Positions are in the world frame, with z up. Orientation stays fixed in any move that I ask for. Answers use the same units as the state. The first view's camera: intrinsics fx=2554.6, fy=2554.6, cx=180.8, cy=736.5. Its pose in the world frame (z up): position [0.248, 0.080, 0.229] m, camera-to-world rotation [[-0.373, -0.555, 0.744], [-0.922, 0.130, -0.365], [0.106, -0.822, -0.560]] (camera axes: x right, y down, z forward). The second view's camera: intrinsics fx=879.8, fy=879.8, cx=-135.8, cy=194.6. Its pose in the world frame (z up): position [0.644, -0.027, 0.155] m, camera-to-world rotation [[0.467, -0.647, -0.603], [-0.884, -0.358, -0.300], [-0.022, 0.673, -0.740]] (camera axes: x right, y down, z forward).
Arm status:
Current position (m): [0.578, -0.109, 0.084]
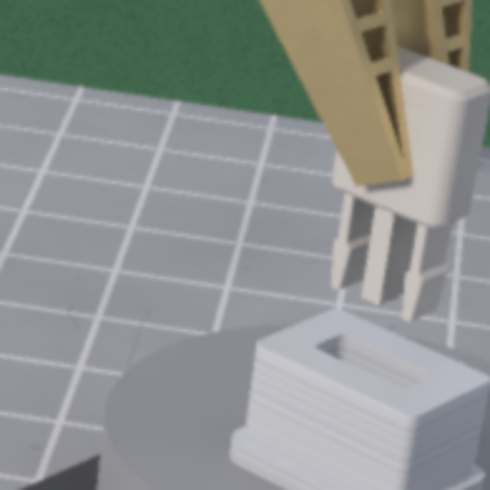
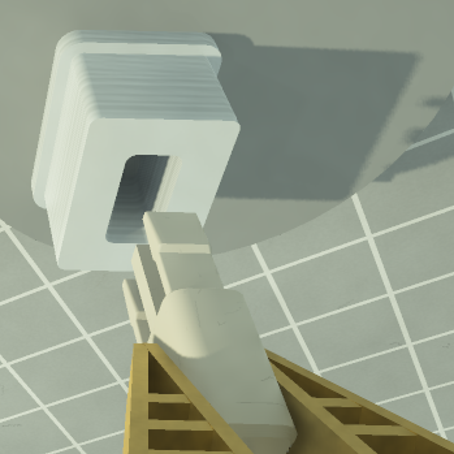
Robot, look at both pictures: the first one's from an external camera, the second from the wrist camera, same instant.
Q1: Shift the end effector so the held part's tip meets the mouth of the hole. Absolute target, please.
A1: [0.578, -0.109, 0.073]
